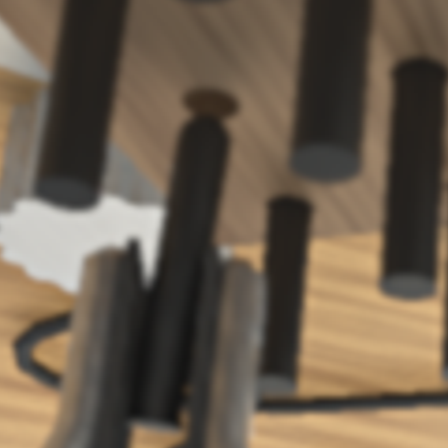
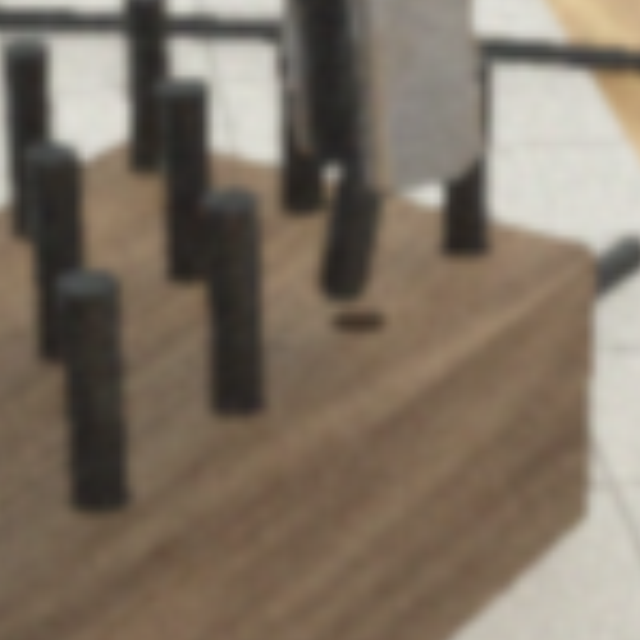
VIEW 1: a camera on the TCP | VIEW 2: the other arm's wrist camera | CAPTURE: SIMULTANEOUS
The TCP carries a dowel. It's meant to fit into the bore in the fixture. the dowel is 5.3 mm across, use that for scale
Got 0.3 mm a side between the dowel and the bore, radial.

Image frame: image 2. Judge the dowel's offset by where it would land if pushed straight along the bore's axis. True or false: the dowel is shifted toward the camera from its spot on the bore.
True
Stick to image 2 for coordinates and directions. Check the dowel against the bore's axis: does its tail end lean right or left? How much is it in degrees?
right, 10.2°
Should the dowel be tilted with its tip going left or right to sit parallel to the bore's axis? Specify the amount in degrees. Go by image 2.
right, 10.2°
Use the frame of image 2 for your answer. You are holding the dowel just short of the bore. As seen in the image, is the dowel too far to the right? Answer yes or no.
No
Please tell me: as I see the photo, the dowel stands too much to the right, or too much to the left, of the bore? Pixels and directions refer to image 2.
Too much to the left
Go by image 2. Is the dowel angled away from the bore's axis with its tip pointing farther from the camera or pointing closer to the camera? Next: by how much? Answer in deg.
closer, 1.6°
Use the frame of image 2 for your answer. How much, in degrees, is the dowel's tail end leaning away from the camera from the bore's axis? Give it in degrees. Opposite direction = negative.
+1.6
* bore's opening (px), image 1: (211, 104)
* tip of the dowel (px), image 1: (209, 116)
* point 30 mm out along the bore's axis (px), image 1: (177, 395)
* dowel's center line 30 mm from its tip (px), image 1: (152, 425)
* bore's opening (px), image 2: (358, 321)
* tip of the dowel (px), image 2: (338, 302)
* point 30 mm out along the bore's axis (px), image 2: (355, 43)
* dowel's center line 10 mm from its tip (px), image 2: (355, 211)
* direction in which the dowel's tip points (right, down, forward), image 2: [-0.17, 0.92, 0.34]
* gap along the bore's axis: 2.7 mm
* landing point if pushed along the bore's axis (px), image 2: (339, 326)
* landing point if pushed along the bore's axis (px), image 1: (212, 91)
